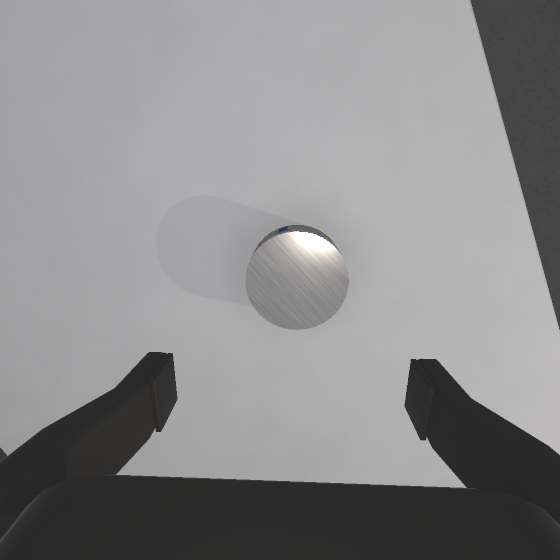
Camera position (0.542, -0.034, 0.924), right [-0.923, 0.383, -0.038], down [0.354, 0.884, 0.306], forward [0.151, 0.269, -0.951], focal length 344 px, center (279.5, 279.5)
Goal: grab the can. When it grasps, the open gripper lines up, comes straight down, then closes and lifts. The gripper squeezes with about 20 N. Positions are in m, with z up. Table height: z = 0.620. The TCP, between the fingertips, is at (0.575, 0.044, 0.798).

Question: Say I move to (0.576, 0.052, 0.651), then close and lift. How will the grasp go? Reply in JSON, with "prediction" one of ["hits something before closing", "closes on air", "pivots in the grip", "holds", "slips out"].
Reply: {"prediction": "holds"}

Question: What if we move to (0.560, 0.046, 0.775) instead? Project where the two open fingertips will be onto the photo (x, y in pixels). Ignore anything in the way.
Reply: (221, 343) and (425, 348)

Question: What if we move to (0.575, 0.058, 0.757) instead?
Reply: (211, 355) and (391, 359)
